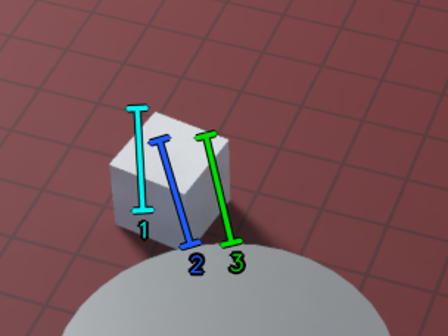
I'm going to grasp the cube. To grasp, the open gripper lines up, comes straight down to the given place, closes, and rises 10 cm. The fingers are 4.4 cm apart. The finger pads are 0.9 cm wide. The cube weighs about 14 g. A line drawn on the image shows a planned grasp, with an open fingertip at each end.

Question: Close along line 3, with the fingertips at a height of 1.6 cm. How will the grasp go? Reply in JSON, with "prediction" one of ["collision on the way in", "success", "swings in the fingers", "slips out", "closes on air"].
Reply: {"prediction": "slips out"}
